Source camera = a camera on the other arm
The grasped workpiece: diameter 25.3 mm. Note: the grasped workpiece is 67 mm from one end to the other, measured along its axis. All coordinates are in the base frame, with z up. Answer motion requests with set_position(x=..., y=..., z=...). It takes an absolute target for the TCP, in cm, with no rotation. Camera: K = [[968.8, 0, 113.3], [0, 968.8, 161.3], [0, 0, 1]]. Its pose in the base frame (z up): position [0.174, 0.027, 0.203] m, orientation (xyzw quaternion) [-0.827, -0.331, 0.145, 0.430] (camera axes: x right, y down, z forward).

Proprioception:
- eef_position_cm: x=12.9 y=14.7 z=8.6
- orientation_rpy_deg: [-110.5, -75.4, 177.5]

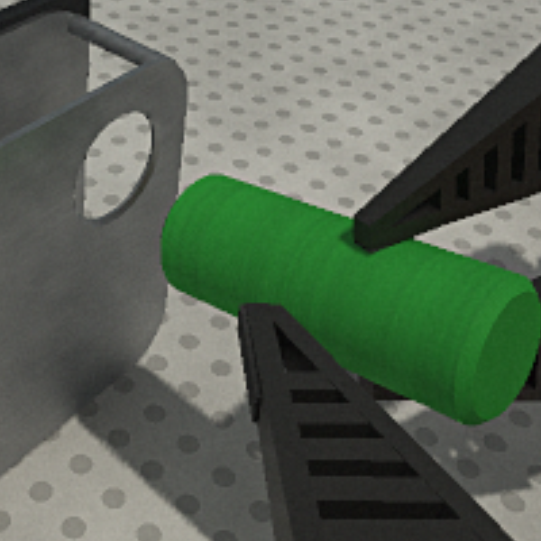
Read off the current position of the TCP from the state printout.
x=12.9 y=14.7 z=8.6
